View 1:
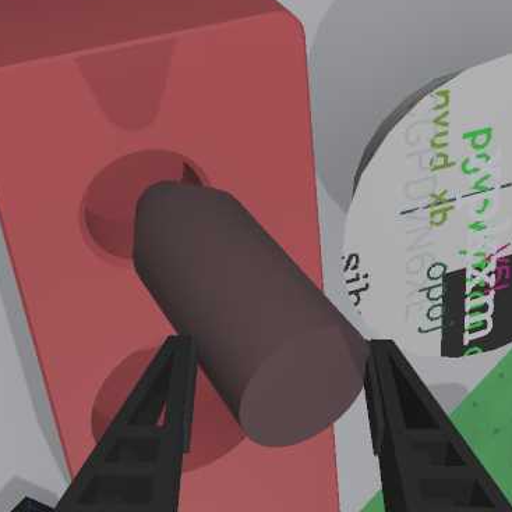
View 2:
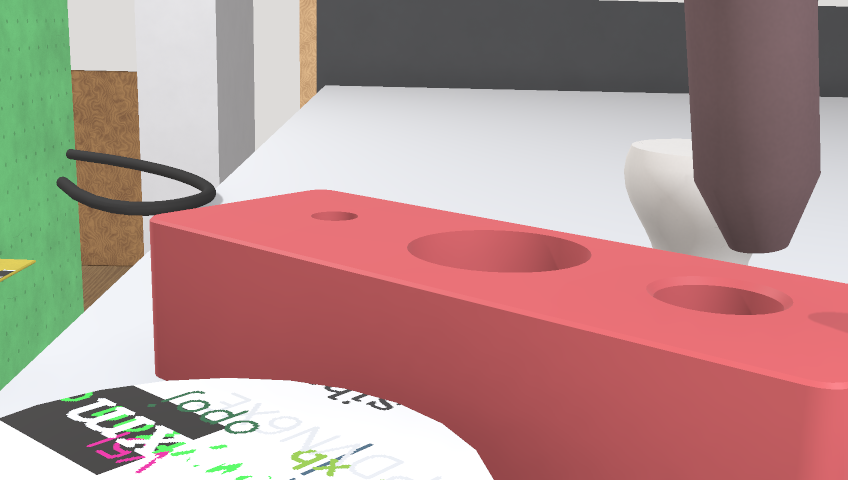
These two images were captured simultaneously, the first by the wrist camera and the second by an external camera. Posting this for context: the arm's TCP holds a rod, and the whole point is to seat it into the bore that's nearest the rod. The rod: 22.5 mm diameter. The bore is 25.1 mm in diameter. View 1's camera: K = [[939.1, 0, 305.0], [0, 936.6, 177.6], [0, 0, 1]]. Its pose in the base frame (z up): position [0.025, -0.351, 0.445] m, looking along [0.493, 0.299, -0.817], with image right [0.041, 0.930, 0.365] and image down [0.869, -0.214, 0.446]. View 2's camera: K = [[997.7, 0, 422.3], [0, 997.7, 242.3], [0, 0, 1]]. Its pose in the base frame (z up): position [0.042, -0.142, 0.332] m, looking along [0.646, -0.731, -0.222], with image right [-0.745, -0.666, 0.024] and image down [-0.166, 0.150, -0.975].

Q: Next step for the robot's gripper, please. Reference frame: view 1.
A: Tilt the rod's rear end 7 deg left and 6 deg toward the camera, pivoting on its tip. Shift the rod 3 mm left and 7 mm away from the camera. Then slide it straight in.

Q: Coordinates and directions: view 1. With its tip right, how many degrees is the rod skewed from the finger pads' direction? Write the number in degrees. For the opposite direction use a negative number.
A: -28
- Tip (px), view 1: x=162, y=205
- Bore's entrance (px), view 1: x=148, y=211
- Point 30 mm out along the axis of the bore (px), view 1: x=186, y=290
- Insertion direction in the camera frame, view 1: [-0.37, -0.45, 0.82]
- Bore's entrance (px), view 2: x=718, y=294
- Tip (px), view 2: x=758, y=244
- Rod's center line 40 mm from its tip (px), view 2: x=750, y=32
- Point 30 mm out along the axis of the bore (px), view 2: x=732, y=143
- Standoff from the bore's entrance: 12 mm
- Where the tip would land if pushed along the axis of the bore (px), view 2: x=752, y=303
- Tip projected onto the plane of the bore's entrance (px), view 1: x=148, y=178

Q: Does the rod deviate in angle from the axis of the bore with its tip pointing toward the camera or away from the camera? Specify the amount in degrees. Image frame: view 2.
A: Away, 6 deg
